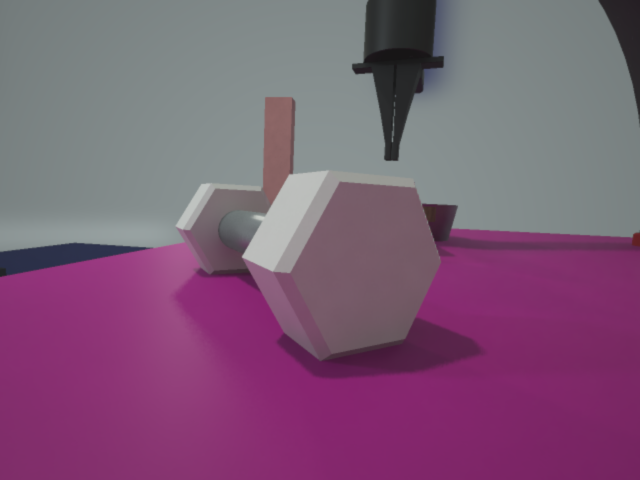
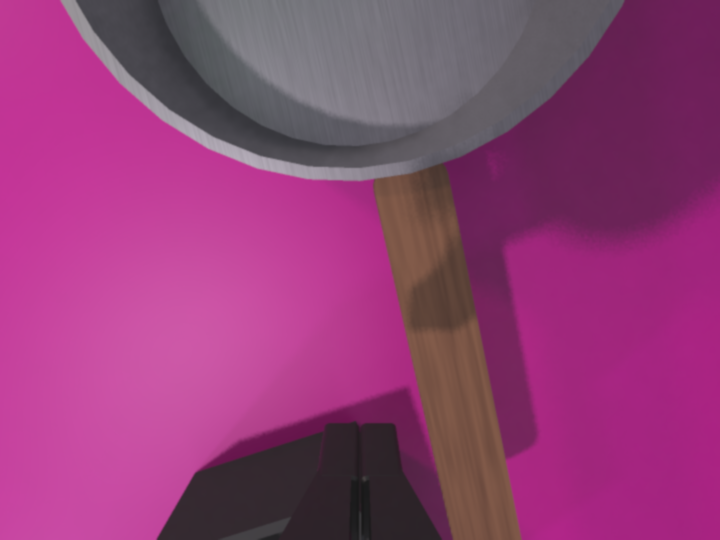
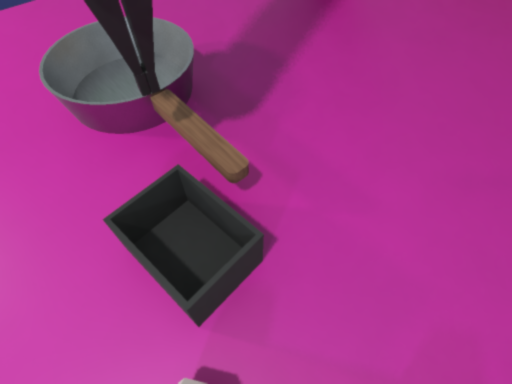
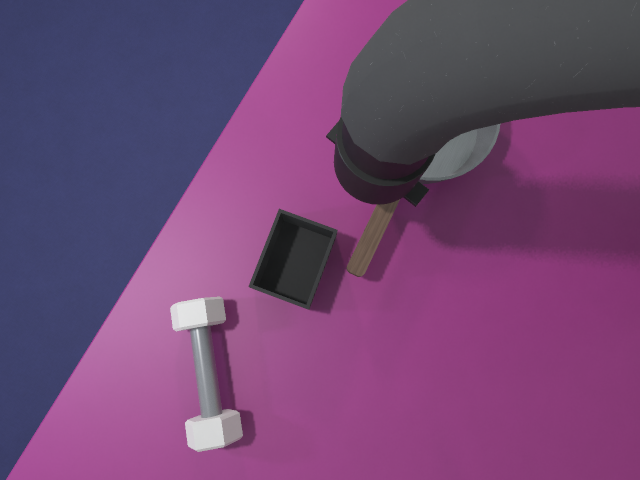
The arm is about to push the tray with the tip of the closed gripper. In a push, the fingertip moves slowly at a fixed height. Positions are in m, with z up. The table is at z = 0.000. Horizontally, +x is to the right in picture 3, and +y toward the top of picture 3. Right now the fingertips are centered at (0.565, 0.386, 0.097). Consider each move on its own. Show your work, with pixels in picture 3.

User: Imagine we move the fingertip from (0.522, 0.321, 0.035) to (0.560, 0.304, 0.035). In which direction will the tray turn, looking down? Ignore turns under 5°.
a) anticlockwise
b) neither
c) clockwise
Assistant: Center of mass: (189, 244)
Path: (104, 201) to (145, 218)
Looking along the push, its line passes 0.001 m left of the center of mass.
That leaves almost no lever to turn it.
Answer: b

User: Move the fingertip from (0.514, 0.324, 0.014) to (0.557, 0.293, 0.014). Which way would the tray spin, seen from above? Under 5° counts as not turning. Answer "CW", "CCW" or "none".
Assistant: Center of mass: (189, 244)
Path: (104, 210) to (146, 243)
Looking along the push, its line passes 0.019 m right of the center of mass.
Pushing on the right turns it counterclockwise.
Answer: CCW

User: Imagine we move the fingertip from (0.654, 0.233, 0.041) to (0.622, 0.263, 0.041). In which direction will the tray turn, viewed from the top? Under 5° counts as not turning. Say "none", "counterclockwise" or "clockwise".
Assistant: Center of mass: (189, 244)
Path: (262, 307) to (217, 264)
The line of the push goes through the center of mass.
That leaves almost no lever to turn it.
Answer: none

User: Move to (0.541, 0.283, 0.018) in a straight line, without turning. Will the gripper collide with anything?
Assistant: Path of the gripper's tip: (149, 89) to (122, 251)
Height above the table: 0.097 m to 0.018 m
After 0.080 m, a finger hits the tray at (142, 190).
Answer: Yes
